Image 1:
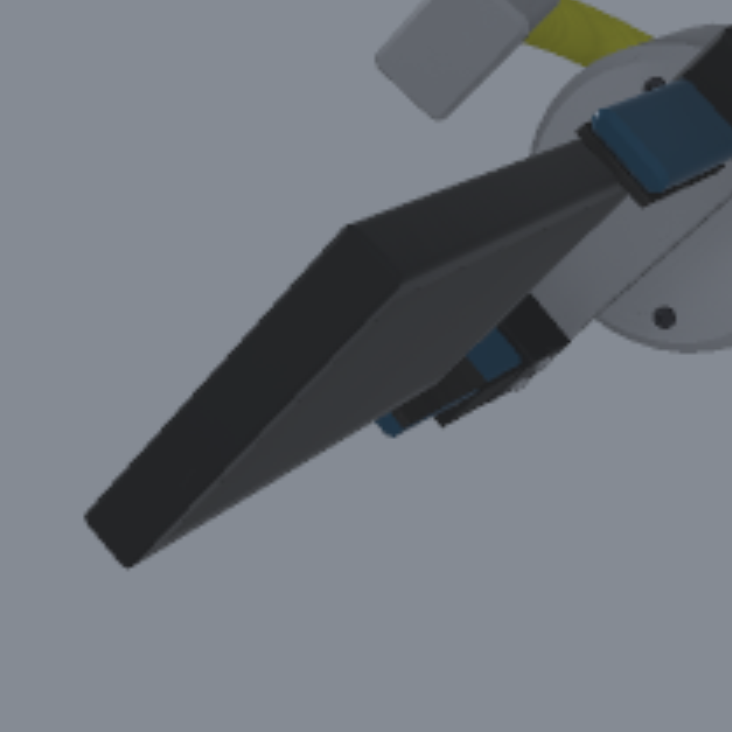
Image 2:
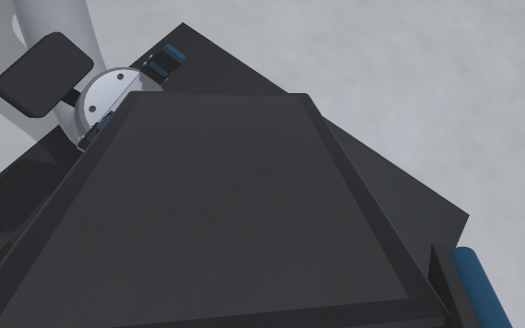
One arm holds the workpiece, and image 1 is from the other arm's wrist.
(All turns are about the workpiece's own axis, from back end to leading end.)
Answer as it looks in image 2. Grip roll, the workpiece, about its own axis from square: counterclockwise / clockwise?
clockwise
